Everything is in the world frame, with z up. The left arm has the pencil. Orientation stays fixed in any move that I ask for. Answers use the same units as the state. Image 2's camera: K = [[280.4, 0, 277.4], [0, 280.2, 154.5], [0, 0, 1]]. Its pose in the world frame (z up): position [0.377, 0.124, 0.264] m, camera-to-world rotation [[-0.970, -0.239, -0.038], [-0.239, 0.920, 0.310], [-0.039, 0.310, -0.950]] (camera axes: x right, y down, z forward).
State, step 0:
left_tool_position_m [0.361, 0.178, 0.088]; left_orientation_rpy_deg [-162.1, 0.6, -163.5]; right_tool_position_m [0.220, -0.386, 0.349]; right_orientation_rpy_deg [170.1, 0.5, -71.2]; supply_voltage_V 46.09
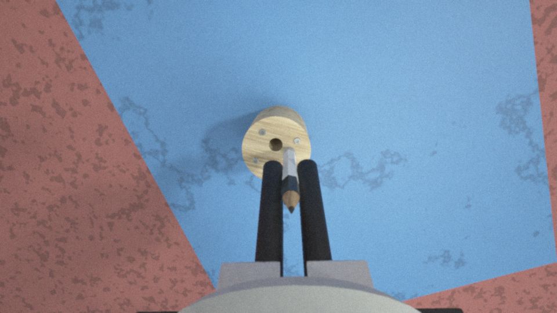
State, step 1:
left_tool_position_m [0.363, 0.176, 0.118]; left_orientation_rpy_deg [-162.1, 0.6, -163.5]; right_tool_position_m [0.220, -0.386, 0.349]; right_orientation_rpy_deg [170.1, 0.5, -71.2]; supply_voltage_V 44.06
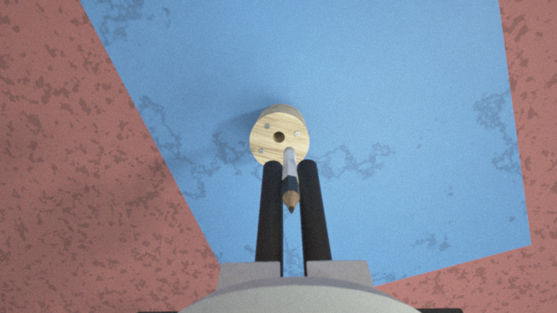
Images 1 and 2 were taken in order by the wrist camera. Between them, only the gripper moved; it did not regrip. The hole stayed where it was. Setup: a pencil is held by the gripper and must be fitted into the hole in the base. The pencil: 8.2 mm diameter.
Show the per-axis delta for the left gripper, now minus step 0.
[0.002, -0.002, 0.030]
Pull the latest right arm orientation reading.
[170.1, 0.5, -71.2]
